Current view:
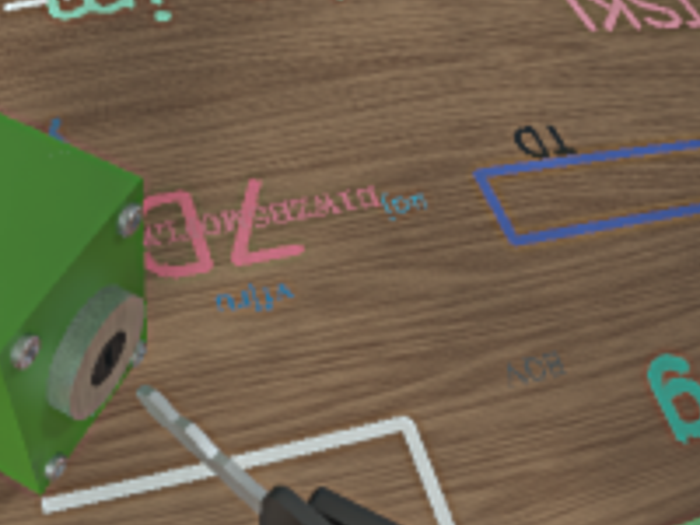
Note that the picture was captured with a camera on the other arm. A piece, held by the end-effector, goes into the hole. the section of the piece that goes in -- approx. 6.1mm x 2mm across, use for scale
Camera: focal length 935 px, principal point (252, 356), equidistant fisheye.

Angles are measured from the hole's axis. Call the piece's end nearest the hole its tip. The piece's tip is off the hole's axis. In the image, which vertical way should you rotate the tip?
Down
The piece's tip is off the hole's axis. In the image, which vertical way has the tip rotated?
Up
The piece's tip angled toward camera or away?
away
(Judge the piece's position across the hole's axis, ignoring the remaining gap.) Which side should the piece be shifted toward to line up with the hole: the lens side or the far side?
the far side
